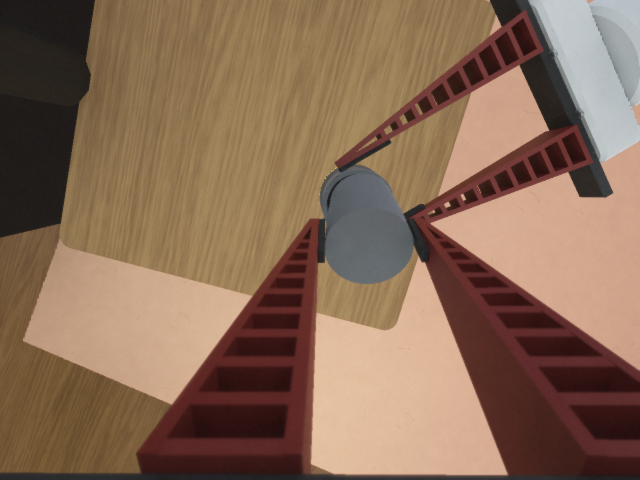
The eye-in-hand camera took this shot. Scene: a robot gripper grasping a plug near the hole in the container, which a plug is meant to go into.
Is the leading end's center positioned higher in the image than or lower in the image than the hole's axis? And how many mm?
3.6 mm higher
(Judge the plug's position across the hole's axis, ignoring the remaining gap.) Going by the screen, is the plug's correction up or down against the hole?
The correction is down on the screen.
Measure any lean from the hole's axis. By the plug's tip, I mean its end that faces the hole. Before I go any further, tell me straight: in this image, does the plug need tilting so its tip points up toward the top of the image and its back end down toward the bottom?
No
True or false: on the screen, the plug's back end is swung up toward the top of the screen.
False
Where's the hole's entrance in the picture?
[358, 205]
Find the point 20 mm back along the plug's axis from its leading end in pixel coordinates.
[364, 223]
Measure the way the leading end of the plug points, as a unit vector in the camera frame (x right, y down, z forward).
[0.01, -0.51, 0.86]
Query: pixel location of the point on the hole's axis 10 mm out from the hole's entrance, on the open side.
[359, 207]
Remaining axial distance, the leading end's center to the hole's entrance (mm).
Can't tell exactly from nearly end-on: probably 9 to 31 mm. A look from the side would help.
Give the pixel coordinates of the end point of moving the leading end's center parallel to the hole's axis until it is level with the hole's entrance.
[358, 198]
